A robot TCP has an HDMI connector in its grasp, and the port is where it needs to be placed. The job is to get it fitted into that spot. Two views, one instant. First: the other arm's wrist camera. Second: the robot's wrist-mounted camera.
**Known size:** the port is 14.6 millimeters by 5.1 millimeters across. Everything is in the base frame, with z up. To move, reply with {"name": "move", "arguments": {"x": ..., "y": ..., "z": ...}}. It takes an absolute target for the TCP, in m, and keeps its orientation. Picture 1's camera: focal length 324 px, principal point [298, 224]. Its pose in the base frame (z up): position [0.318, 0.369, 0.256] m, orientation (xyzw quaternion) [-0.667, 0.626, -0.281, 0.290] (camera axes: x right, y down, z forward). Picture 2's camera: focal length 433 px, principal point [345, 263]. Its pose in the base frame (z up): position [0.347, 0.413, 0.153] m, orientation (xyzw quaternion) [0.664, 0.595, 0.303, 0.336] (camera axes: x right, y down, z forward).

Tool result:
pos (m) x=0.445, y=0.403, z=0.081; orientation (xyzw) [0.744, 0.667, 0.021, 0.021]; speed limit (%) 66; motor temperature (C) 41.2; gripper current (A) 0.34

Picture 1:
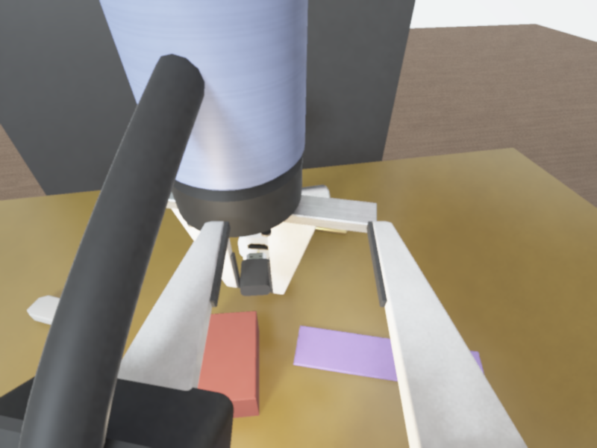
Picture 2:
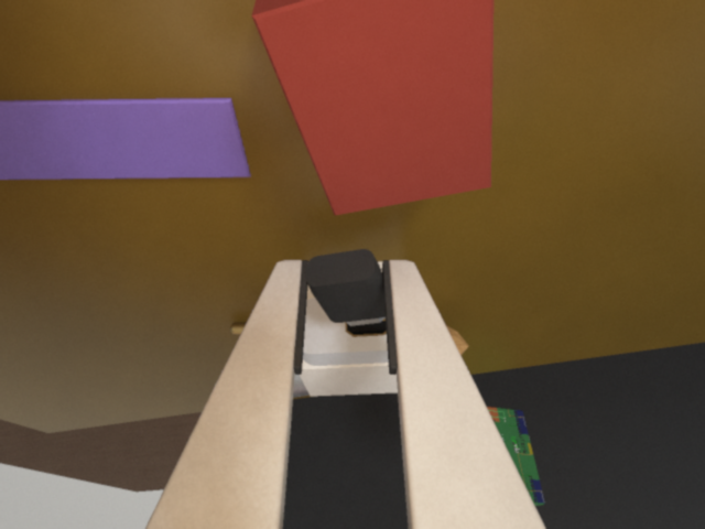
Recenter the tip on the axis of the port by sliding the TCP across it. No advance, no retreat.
{"name": "move", "arguments": {"x": 0.445, "y": 0.403, "z": 0.080}}
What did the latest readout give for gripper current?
0.34 A
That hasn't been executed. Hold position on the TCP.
{"name": "move", "arguments": {"x": 0.445, "y": 0.403, "z": 0.081}}
